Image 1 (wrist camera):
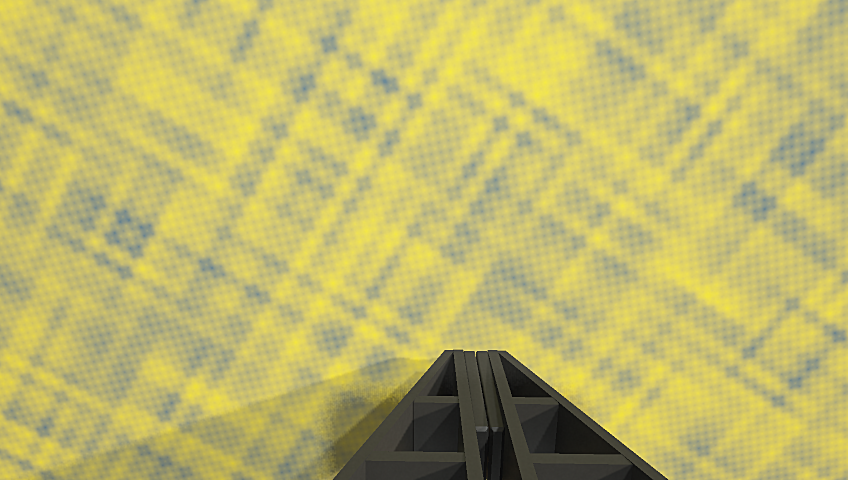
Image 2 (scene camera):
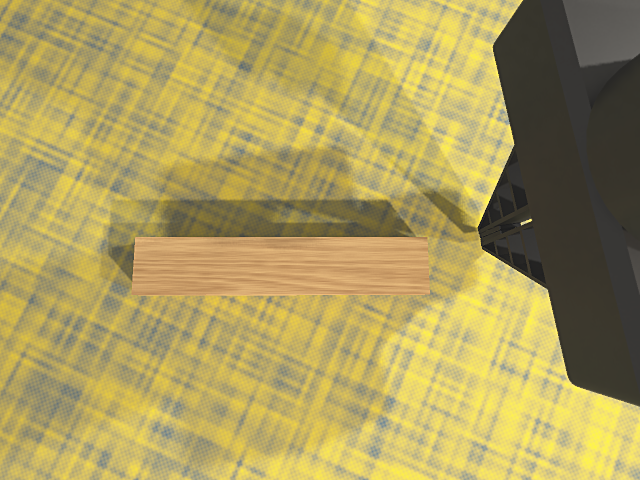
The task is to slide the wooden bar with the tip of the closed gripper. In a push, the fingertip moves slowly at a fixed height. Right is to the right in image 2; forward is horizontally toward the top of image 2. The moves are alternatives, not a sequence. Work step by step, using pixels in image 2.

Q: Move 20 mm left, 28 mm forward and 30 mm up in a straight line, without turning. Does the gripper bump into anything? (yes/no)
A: Path of the gripper's tip: (489, 236) to (470, 170)
Height above the table: 7 mm to 37 mm
Nothing is in the way.
Answer: no

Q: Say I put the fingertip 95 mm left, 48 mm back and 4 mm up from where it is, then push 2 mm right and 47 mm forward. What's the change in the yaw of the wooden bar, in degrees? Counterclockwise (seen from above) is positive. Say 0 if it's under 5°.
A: Center of mass: (282, 266)
Path: (317, 326) to (321, 237)
Looking along the push, its line passes 20 mm right of the center of mass.
Pushing on the right turns it counterclockwise.
Answer: 27

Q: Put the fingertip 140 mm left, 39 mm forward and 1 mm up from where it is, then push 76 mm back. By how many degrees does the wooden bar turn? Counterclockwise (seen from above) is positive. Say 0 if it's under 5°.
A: Center of mass: (282, 266)
Path: (237, 168) to (233, 304)
Looking along the push, its line passes 26 mm right of the center of mass.
Pushing on the right turns it counterclockwise.
Answer: 31

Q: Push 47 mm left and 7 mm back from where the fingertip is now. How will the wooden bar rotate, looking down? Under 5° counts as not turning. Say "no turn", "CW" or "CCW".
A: Center of mass: (282, 266)
Path: (489, 236) to (404, 249)
The line of the push goes through the center of mass.
That leaves almost no lever to turn it.
Answer: no turn

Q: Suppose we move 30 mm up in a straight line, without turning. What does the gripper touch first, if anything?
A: Path of the gripper's tip: (489, 236) to (515, 226)
Height above the table: 7 mm to 37 mm
Nothing is in the way.
Answer: Nothing
